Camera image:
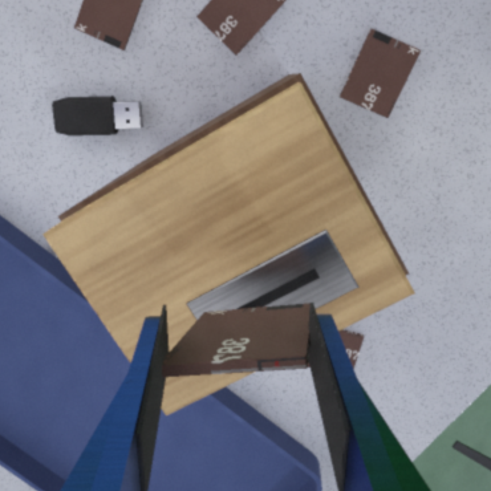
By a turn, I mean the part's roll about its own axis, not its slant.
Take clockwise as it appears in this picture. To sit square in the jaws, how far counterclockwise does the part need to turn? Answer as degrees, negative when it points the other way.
-7
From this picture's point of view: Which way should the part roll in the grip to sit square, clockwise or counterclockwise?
clockwise
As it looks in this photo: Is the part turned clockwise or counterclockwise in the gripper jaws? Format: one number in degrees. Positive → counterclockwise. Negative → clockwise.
7
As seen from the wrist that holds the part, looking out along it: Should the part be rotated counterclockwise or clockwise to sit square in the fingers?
clockwise
